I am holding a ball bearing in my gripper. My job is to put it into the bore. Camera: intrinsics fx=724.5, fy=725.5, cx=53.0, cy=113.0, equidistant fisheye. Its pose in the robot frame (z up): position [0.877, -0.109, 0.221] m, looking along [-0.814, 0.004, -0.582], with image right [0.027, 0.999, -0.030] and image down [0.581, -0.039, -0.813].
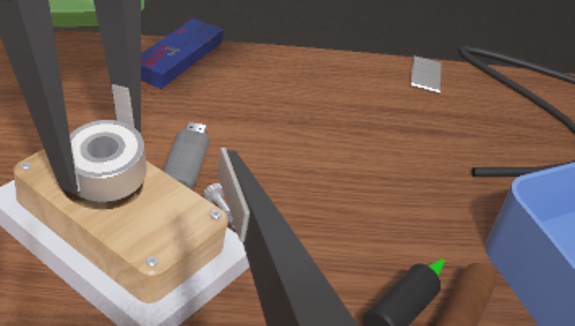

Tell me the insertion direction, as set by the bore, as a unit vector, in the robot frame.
[0.00, 0.00, -1.00]
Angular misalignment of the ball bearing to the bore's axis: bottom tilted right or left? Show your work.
Bottom at (106, 171)
10 mm back along its center line: (103, 154)
If it were straight, that would be at (106, 152)
The difference has a component of 3.2 px left
At about 2.51 px/mm, that's 3.2 / 2.51 = 1.3 mm
Its back end leans asin(1.3 / 10) = 7° that way, so its bottom points right
Answer: right
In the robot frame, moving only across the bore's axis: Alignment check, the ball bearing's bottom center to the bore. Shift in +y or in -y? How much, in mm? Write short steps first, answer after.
Move right ≈ -1.8 mm, along [0.09, 1.00, 0.00]
Move away from the camera ≈ -2.3 mm, along [-1.00, 0.09, 0.00]
y: -1.8 × 1.0 + -2.3 × 0.09 = -2.0 mm
Answer: -y, 2.0 mm
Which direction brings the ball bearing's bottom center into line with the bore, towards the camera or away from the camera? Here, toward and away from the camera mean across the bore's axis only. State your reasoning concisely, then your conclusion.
Bottom at (106, 171), bore at (101, 180)
Gap along the axis ≈ 2.7 mm
Pushed straight in, it lands at (106, 176)
Its miss has a component of 3.6 px away from the camera
Scale that way ≈ 1.6 px/mm
Offset = 3.6 / 1.6 = 2.2 mm
Answer: towards
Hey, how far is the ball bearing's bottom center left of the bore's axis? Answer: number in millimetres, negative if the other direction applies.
-1.8
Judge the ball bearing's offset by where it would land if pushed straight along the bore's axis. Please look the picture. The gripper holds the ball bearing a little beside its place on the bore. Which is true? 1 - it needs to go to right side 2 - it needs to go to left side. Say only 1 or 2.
2
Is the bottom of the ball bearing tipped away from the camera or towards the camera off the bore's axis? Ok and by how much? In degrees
away, 5 deg
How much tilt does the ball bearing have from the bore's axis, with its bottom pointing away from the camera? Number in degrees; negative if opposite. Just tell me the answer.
5
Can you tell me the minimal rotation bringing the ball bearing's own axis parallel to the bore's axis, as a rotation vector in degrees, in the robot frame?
[-8, -4, 0]
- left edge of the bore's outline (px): (60, 179)
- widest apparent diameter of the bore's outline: 82 px
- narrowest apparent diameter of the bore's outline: 53 px
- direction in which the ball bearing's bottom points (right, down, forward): [0.16, 0.75, 0.64]
